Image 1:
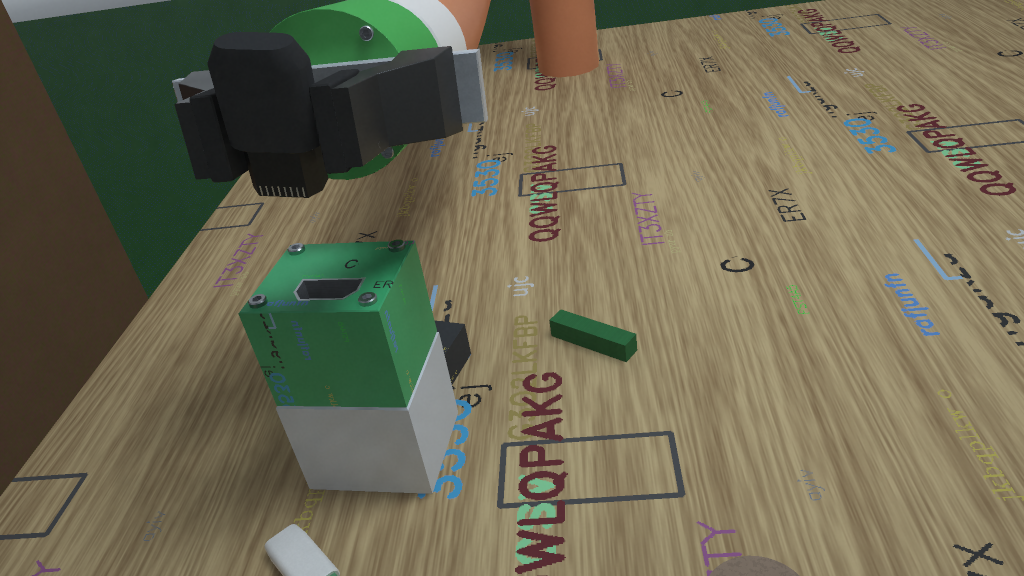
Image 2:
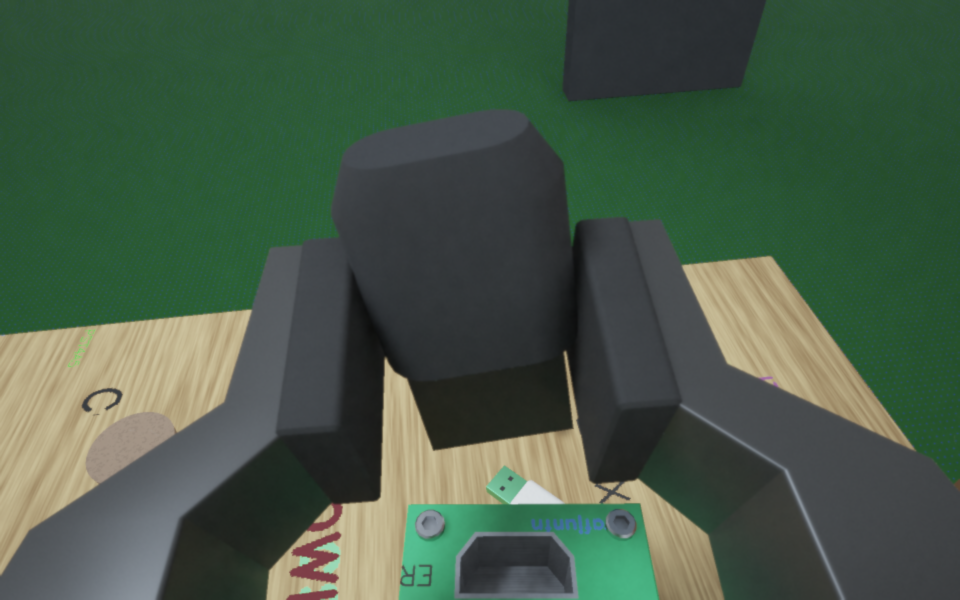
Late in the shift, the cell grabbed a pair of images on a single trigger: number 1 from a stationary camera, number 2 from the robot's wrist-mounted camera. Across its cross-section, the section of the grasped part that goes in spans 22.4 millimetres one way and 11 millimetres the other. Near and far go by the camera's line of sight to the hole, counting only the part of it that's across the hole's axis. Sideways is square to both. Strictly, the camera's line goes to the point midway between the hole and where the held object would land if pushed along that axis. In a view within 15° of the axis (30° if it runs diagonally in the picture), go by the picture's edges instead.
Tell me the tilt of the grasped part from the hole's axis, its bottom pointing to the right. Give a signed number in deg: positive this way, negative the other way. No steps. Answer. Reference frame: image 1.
-4

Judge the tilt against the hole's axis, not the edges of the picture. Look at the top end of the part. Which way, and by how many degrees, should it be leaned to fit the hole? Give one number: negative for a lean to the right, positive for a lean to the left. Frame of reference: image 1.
+4°

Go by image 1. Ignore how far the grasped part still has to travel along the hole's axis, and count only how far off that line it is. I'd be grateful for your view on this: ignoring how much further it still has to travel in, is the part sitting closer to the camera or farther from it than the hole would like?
closer

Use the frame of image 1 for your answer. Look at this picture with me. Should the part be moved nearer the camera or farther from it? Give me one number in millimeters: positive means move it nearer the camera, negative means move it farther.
-7.5 mm

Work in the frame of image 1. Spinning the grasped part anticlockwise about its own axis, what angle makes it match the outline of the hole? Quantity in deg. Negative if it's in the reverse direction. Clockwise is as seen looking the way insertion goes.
-4

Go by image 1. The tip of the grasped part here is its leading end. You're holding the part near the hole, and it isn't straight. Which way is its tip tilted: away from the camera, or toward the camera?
away

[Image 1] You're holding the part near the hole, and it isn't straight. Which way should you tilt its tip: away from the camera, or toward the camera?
toward

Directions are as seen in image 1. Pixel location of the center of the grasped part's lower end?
(289, 187)

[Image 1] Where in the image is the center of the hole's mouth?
(327, 289)

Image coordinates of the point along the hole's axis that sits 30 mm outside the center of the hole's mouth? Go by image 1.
(302, 215)

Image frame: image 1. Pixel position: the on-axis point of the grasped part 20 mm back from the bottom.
(275, 131)

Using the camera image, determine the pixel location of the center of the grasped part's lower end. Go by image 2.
(500, 414)

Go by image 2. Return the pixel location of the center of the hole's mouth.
(515, 563)

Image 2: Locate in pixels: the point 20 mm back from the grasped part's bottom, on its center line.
(478, 323)

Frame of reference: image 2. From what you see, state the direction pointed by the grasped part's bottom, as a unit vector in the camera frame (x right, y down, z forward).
[0.18, 0.78, 0.61]

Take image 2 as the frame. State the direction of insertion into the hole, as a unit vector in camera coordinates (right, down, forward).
[0.03, 0.71, 0.70]

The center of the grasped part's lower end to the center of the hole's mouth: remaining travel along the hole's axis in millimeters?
44.1 mm

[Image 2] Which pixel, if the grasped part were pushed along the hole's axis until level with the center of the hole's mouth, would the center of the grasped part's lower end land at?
(501, 530)

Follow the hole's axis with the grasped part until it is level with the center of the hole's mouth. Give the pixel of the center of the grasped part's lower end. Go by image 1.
(327, 300)

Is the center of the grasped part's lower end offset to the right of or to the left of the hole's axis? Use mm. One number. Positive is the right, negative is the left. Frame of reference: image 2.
-3.0

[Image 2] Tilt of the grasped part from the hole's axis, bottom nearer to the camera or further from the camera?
Nearer
